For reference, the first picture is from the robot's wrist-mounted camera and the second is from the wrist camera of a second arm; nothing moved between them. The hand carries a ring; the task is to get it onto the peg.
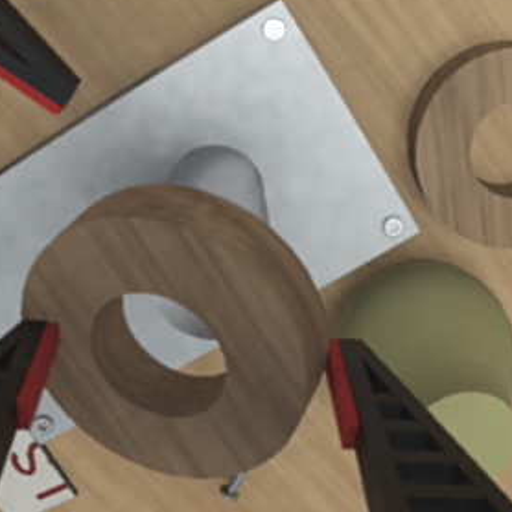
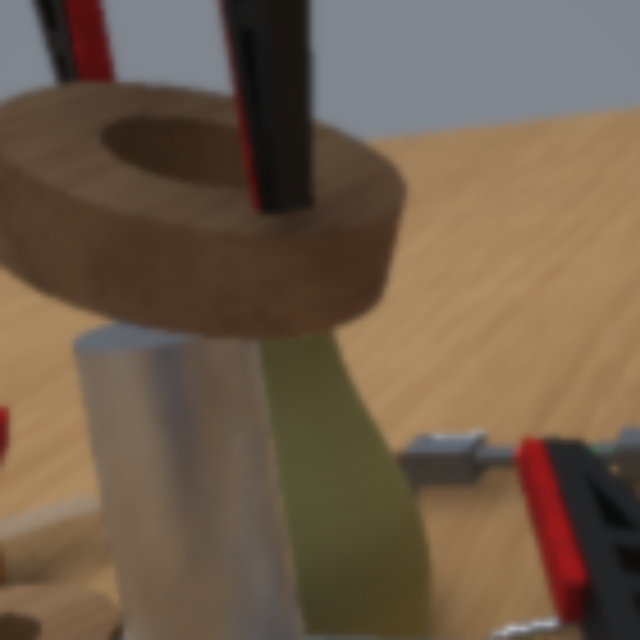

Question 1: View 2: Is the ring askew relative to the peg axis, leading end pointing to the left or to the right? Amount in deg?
17° left

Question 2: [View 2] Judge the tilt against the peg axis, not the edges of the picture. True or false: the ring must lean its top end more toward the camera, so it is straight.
False

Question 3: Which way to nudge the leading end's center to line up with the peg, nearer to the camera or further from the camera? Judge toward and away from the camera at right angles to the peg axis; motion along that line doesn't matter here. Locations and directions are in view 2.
Further

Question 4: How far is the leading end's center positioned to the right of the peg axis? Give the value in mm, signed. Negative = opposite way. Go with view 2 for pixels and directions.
+5

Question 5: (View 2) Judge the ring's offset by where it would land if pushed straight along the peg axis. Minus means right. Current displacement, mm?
-5 mm
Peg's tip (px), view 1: (213, 282)
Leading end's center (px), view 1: (186, 317)
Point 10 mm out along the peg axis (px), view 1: (213, 301)
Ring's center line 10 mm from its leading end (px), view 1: (165, 345)
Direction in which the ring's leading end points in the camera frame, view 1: [0.35, -0.47, 0.81]
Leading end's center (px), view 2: (184, 247)
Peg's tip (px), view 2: (162, 327)
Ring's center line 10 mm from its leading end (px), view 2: (195, 179)
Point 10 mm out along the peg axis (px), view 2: (150, 257)
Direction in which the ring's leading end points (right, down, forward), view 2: [-0.18, 0.90, 0.40]
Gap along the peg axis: 11 mm
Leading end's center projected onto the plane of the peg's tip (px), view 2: (197, 325)
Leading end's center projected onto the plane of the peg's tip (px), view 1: (188, 295)
